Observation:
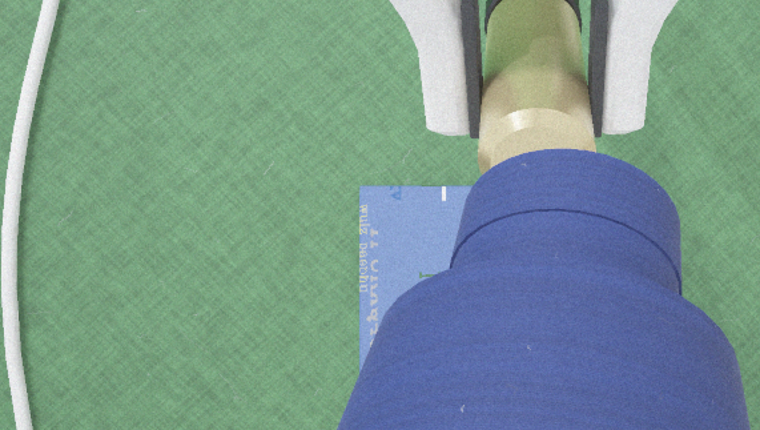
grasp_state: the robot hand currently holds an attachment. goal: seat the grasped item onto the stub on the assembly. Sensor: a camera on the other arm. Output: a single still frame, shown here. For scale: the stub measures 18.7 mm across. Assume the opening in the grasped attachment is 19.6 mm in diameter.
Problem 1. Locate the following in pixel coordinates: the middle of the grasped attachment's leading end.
(570, 226)
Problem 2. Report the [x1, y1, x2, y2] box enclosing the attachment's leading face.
[464, 146, 679, 293]
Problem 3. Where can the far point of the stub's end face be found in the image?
(540, 203)
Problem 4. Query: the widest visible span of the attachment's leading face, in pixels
217 px
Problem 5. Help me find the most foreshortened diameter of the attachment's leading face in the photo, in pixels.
145 px
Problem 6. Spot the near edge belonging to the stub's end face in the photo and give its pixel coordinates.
(535, 126)
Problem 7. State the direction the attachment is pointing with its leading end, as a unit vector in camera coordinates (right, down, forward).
[0.10, -0.64, 0.76]
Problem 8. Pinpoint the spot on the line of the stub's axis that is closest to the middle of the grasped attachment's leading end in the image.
(541, 276)
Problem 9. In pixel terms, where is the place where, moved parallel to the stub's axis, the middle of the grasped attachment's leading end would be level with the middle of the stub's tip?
(562, 120)
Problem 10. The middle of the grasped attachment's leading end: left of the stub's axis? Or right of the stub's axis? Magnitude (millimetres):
right, 4.1 mm
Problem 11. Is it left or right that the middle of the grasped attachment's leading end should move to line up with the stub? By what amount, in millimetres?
left, 4.1 mm
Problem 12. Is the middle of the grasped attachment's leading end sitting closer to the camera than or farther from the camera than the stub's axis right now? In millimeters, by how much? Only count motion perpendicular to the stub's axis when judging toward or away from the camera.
closer, 8.1 mm
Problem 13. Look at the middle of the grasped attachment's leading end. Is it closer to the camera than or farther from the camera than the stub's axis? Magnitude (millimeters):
closer, 8.1 mm
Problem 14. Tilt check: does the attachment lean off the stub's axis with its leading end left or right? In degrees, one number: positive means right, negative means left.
8
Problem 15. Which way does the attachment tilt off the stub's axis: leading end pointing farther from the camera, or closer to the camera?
closer
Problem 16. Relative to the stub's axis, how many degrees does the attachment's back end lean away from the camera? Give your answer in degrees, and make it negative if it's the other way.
8
